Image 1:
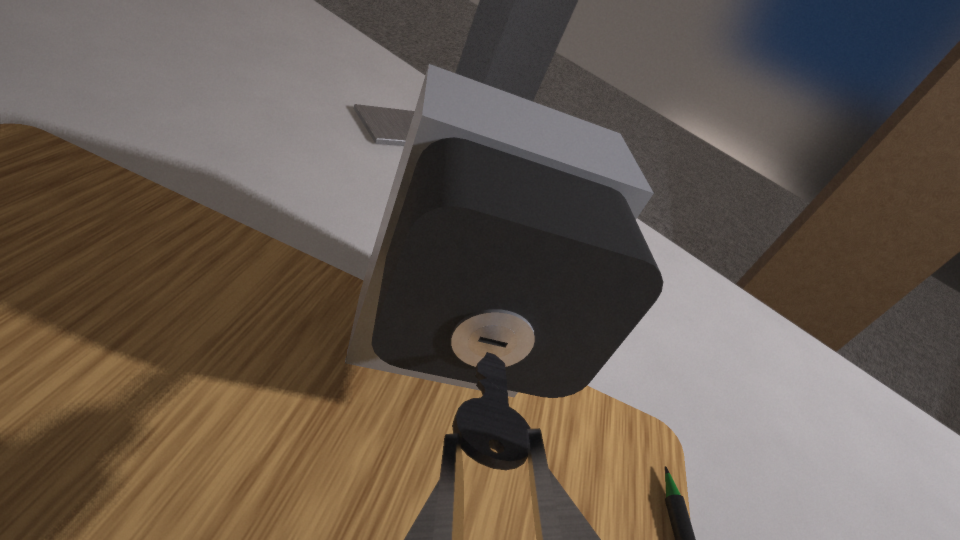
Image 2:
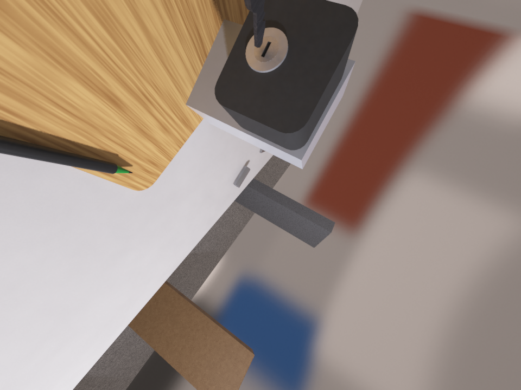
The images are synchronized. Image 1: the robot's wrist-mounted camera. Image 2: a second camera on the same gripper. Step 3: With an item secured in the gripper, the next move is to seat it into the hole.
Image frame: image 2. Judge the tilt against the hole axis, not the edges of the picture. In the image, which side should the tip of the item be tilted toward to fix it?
Right

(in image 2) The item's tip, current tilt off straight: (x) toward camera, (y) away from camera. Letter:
y

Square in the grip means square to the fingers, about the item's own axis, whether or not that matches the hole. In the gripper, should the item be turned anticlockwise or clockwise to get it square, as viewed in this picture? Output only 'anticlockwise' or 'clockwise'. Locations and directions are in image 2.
anticlockwise

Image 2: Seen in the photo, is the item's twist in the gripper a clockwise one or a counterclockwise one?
It's a clockwise twist.

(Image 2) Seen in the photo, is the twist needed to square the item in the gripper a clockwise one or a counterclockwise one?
It's a counterclockwise twist.

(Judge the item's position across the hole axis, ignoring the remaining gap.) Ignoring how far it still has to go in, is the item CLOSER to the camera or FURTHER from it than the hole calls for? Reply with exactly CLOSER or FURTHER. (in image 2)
FURTHER

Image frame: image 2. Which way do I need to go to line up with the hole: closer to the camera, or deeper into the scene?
Closer to the camera.

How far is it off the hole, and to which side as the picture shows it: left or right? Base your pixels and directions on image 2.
3 mm to the left
